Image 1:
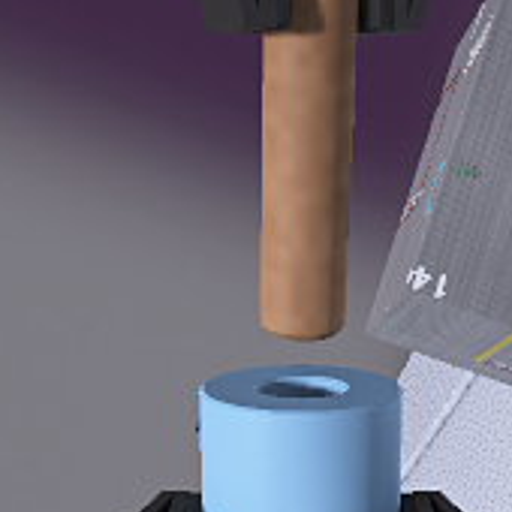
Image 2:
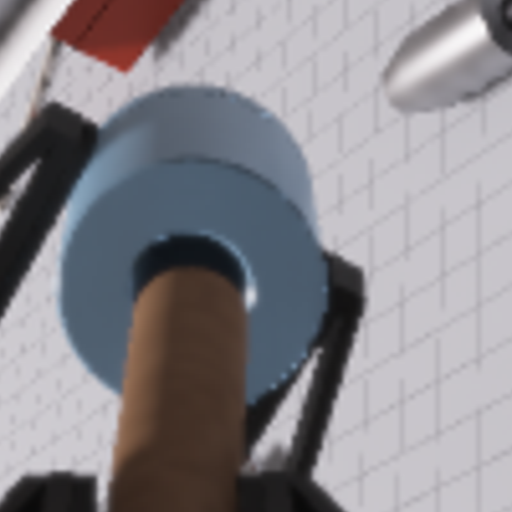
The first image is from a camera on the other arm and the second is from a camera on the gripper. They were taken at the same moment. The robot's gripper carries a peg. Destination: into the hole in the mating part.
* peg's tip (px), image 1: (302, 331)
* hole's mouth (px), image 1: (301, 386)
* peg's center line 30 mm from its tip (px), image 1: (309, 55)
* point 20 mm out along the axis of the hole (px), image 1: (301, 210)
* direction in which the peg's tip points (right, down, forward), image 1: [-0.02, 0.89, 0.45]
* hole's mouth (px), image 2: (190, 291)
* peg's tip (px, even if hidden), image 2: (191, 315)
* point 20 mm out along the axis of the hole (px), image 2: (188, 370)
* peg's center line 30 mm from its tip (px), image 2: (174, 490)
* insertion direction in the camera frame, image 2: [0.03, -0.42, 0.91]
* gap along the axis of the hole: 0.006 m
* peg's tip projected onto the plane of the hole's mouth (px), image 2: (192, 291)
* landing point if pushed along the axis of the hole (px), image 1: (302, 386)

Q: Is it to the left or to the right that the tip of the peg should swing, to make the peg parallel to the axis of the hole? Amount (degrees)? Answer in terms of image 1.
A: right, 1°

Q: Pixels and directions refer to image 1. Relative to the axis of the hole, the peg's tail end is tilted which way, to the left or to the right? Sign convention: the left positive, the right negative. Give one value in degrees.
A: -1

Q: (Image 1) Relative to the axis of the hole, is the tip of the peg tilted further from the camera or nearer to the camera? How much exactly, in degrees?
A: further, 7°

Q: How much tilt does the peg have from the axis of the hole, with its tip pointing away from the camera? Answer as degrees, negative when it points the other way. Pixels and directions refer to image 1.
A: 7

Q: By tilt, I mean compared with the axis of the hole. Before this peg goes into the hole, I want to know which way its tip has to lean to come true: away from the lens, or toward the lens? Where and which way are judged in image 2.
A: Away from the lens
